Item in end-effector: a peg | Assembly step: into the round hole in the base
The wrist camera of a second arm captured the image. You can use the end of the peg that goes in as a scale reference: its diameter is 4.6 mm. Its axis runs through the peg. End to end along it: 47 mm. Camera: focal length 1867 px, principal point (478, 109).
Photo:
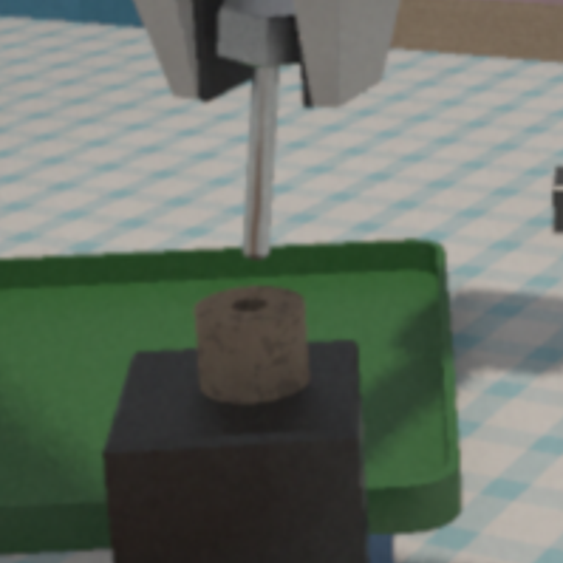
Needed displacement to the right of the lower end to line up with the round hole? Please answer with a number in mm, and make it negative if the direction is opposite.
-1.5
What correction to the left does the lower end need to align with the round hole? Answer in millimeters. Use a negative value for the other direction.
1.5
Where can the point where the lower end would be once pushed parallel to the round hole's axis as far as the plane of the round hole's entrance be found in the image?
(258, 298)
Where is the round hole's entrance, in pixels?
(249, 305)
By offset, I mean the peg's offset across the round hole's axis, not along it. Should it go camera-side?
Yes.
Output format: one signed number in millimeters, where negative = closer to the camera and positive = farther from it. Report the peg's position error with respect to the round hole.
2.7
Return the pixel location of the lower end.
(255, 258)
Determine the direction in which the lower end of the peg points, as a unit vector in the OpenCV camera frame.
[-0.10, 0.93, 0.36]
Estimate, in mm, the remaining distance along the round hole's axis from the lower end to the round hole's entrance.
7.3 mm
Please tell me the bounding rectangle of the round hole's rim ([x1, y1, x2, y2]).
[231, 298, 268, 311]
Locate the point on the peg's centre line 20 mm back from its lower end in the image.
(261, 151)
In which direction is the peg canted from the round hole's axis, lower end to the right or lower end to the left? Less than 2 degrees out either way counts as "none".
left
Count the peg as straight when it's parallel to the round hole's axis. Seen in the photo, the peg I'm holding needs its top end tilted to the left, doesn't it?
Yes
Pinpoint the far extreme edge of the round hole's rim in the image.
(249, 298)
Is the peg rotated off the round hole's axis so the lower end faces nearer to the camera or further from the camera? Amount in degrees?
7 degrees further
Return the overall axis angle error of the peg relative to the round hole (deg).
10
